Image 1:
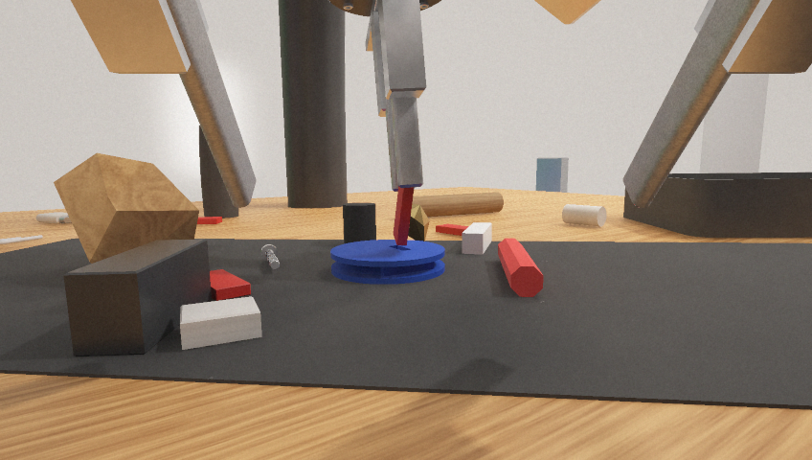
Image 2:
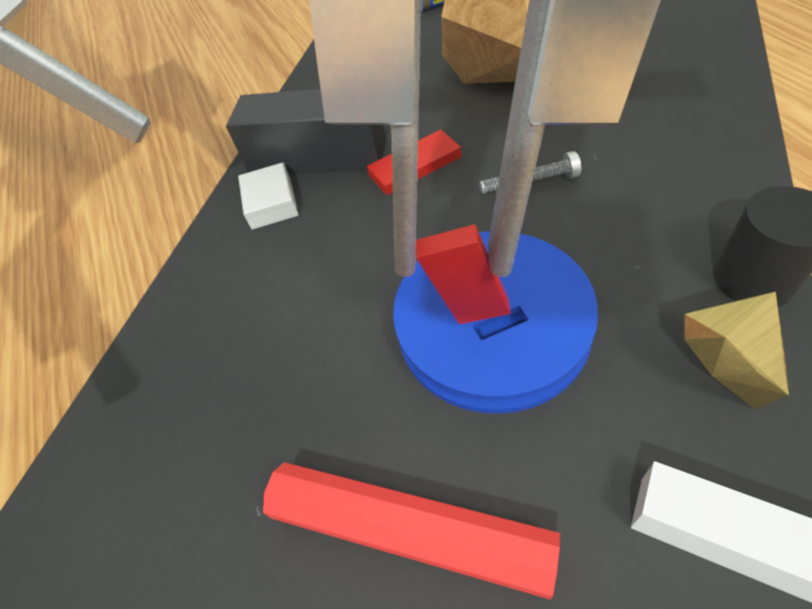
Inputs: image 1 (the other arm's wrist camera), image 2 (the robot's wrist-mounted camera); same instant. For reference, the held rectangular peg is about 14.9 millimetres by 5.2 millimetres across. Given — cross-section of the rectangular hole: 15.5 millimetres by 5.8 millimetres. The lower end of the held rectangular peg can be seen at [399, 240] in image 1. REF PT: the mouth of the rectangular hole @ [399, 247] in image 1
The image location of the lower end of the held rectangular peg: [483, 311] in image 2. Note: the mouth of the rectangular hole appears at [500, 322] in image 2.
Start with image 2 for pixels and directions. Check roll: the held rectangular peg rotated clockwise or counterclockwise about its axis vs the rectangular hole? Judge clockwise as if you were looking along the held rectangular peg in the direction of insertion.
Clockwise
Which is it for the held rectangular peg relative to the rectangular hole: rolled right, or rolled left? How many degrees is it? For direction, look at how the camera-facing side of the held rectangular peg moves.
Left, 22°
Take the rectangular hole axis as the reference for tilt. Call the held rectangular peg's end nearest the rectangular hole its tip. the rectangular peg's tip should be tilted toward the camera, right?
yes
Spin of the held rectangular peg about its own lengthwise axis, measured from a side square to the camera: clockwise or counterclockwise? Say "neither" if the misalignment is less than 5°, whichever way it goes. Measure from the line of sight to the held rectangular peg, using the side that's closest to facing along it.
Clockwise
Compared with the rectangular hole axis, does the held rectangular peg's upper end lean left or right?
Left
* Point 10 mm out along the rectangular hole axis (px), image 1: [399, 229]
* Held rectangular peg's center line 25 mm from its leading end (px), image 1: [405, 194]
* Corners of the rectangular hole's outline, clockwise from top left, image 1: [388, 246], [397, 245], [412, 249], [402, 250]
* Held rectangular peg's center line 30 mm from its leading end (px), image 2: [452, 254]
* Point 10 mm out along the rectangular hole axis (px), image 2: [500, 302]
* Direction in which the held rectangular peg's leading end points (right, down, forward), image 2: [0.37, 0.47, 0.80]
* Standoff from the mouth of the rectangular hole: 5 mm
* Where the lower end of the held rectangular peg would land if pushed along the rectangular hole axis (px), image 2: [484, 321]
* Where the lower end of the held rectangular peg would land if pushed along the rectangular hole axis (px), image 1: [399, 249]
